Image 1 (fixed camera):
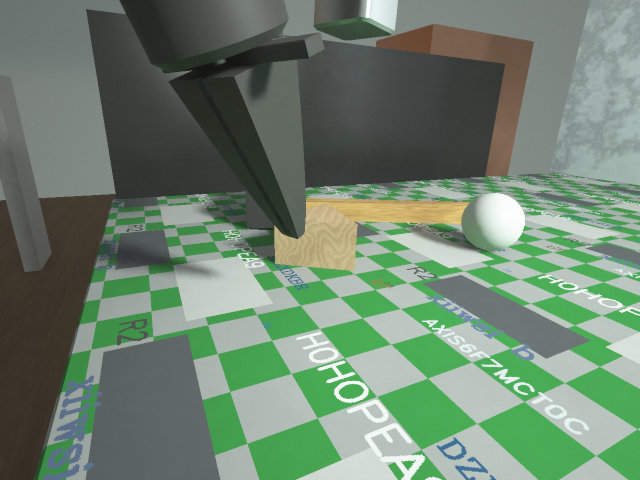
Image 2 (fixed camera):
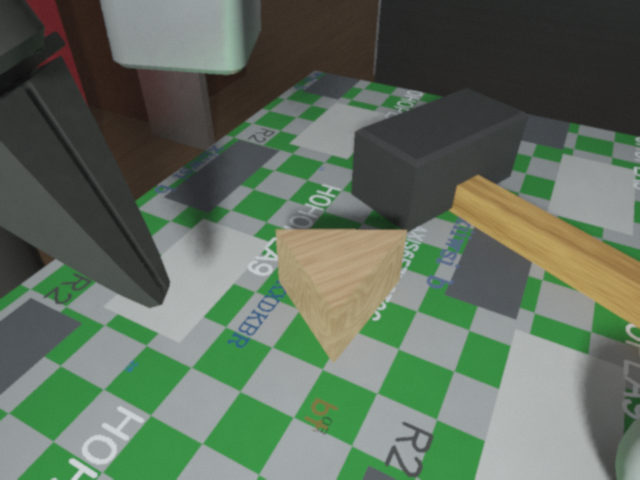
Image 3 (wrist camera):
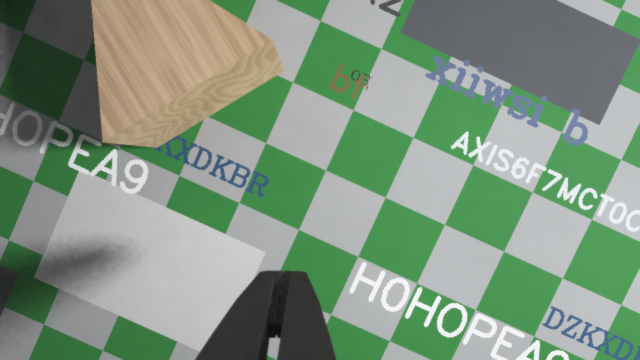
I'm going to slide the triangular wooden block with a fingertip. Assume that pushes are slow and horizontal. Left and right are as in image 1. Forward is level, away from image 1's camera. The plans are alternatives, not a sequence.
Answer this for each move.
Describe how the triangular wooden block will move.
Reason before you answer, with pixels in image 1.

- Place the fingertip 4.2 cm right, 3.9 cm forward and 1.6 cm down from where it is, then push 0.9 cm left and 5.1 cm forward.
Center of mass: (318, 236)
Path: (355, 241) to (339, 221)
Looking along the push, its line passes 1.7 cm right of the center of mass.
Pushing on the right turns it counterclockwise.
Answer: It slides, and turns counterclockwise by about 40° (seen from above).

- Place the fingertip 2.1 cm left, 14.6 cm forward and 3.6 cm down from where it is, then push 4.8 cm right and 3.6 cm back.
Center of mass: (318, 236)
Path: (283, 222) to (331, 235)
Looking along the push, its line passes 2.6 cm left of the center of mass.
Pushing on the left turns it clockwise.
Answer: It slides, and turns clockwise by about 20° (seen from above).
